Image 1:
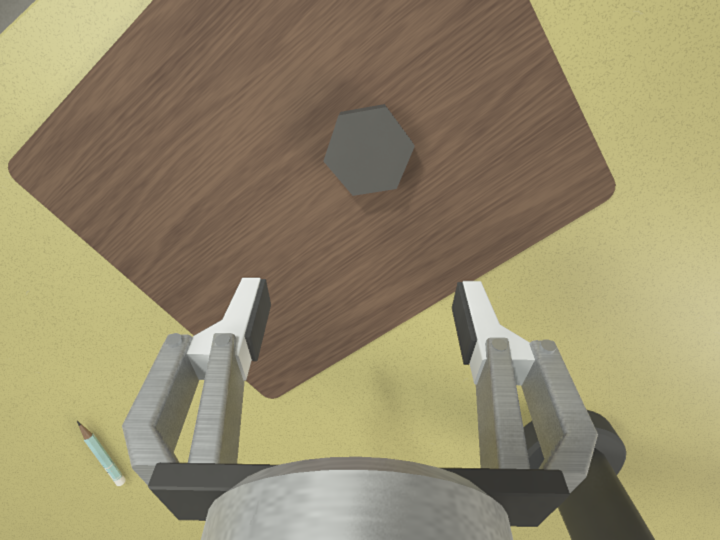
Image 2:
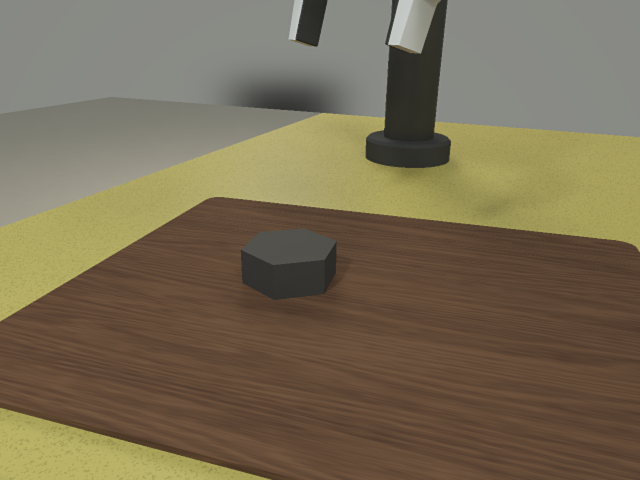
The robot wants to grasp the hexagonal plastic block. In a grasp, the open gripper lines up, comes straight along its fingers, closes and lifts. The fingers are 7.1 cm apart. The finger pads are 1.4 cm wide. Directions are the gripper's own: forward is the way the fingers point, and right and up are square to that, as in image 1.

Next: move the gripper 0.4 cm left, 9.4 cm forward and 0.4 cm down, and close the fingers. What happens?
The fingers miss it, and close on air.

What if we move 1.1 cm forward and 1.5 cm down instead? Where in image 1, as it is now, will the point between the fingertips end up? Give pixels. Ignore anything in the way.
(361, 300)

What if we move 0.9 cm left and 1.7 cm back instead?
(334, 327)

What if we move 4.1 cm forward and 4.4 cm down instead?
(361, 295)

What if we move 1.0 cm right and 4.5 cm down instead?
(382, 362)

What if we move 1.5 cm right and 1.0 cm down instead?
(398, 311)

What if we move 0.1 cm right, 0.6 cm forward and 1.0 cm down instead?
(362, 299)

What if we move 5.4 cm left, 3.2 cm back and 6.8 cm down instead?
(236, 452)

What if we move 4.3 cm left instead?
(250, 291)
